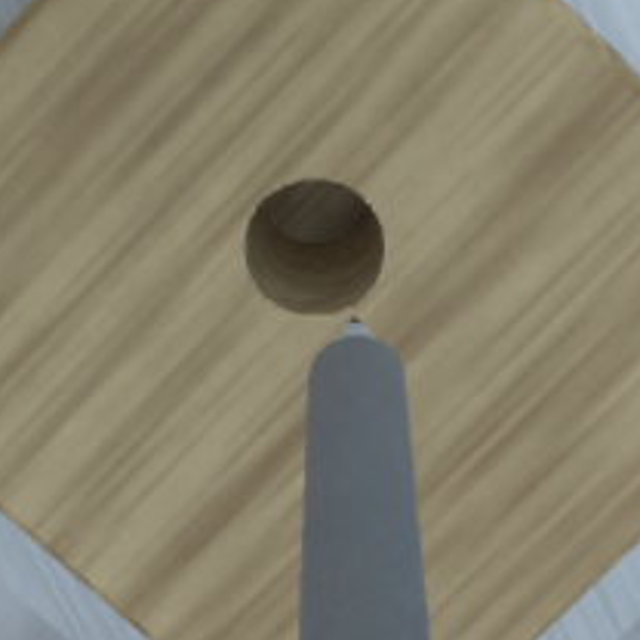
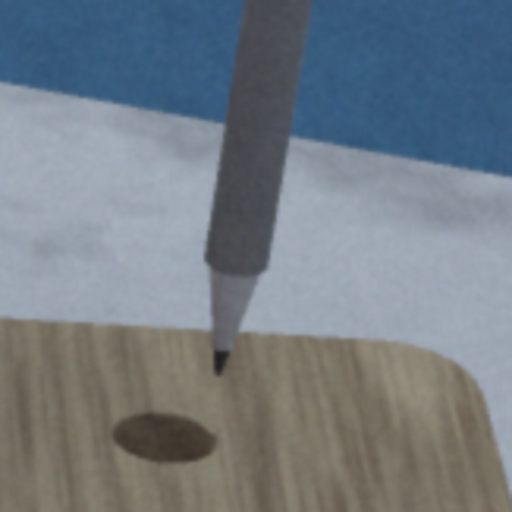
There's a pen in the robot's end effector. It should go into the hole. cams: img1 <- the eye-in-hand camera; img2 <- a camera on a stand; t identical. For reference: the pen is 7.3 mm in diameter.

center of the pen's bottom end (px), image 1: [354, 321]
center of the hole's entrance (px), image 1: [314, 248]
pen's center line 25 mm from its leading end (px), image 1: [358, 429]
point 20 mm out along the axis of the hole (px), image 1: [311, 309]
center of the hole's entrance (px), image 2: [164, 437]
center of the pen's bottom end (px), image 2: [217, 374]
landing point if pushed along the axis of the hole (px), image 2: [209, 442]
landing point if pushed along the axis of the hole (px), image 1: [354, 294]
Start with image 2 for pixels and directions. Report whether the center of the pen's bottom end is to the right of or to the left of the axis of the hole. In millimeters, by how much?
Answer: 5 mm right
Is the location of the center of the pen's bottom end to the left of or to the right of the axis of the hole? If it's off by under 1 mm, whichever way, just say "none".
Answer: right
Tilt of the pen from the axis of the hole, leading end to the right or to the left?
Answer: left
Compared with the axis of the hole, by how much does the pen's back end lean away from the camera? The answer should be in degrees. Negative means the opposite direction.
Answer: -1
